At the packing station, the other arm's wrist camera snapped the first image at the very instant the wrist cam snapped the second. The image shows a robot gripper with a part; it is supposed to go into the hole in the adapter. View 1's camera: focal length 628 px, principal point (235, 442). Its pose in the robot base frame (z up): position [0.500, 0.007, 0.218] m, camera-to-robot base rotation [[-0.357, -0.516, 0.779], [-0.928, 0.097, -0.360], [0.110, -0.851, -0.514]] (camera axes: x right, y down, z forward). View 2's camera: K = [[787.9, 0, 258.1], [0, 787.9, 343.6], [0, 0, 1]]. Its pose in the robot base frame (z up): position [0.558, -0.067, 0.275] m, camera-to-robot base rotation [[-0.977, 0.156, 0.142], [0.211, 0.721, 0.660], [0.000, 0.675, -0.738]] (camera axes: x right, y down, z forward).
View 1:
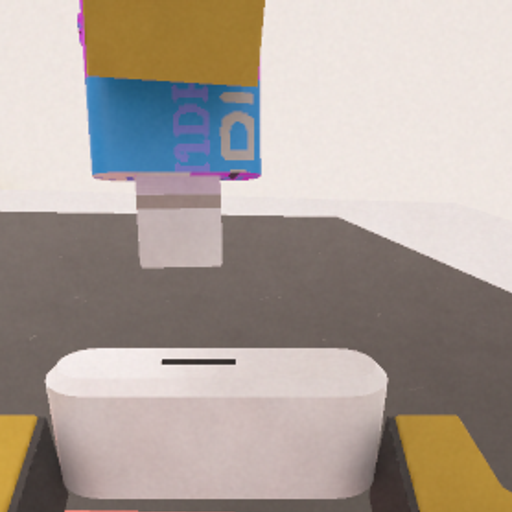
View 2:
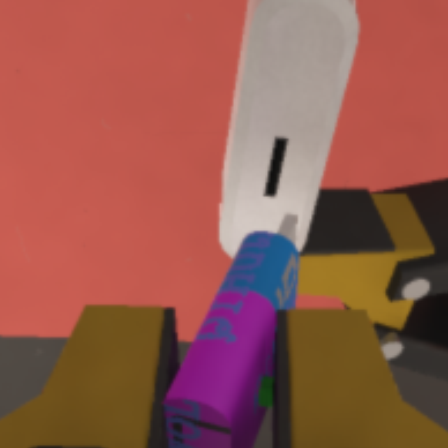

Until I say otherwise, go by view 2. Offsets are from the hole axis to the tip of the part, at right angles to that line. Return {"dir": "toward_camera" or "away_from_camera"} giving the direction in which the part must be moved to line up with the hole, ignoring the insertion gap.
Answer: {"dir": "toward_camera"}

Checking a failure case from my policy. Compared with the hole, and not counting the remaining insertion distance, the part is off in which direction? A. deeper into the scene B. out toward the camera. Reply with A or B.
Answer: A

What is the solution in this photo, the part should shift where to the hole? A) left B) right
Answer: A

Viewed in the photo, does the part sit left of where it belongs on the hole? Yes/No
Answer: No

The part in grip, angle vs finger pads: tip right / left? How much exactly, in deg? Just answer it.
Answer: 17° right

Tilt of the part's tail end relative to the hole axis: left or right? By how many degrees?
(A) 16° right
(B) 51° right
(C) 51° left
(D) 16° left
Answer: D

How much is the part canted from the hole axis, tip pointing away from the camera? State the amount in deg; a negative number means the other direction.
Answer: 2

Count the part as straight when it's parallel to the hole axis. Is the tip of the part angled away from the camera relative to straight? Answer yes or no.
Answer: yes

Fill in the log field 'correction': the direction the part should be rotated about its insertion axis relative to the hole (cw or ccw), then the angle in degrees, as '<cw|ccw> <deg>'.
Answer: cw 8

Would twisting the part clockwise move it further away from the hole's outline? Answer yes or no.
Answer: No
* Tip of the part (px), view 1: (181, 267)
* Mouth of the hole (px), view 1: (198, 361)
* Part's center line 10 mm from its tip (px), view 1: (177, 168)
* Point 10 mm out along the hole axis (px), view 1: (196, 280)
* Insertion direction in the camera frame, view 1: [0.00, 0.85, 0.52]
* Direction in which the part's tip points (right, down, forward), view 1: [0.02, 0.96, 0.26]
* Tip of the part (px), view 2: (290, 242)
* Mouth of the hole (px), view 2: (275, 168)
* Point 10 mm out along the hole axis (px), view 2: (275, 219)
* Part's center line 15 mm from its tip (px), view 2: (252, 331)
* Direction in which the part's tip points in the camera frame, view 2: [0.29, -0.70, 0.65]
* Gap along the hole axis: 12.1 mm
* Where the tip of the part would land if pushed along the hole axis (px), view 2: (288, 179)
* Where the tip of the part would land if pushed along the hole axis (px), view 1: (185, 368)

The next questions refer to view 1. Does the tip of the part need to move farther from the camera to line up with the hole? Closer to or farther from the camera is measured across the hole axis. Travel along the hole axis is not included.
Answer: Yes

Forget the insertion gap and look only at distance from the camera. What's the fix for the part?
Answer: Move it away from the camera.

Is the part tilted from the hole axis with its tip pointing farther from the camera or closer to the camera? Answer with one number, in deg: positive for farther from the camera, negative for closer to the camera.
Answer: -16
